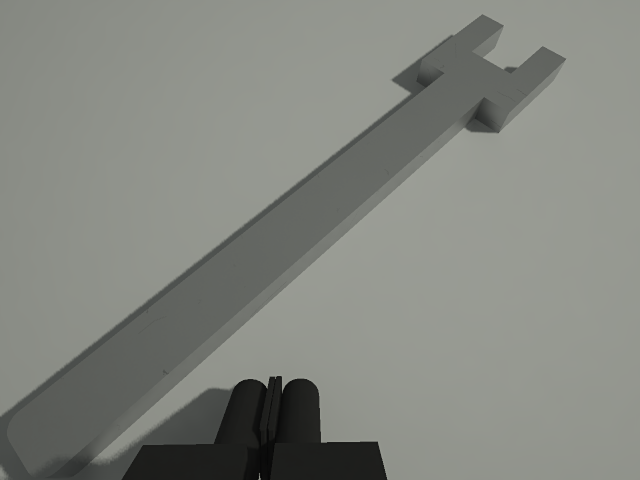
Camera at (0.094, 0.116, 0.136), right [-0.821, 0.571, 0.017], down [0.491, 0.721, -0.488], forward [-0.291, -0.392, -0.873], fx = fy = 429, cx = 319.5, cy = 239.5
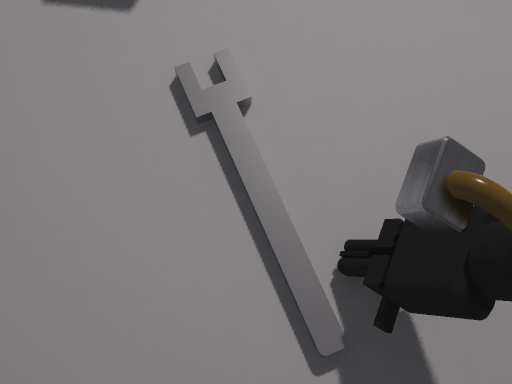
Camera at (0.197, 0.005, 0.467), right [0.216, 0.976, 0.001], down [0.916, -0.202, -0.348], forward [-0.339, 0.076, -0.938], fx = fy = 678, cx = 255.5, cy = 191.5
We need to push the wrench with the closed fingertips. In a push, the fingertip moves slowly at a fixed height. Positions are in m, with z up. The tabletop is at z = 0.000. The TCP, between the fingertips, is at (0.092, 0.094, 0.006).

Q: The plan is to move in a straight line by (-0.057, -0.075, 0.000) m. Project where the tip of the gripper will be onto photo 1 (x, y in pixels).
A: (299, 150)

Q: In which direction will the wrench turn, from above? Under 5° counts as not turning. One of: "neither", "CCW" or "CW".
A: CW
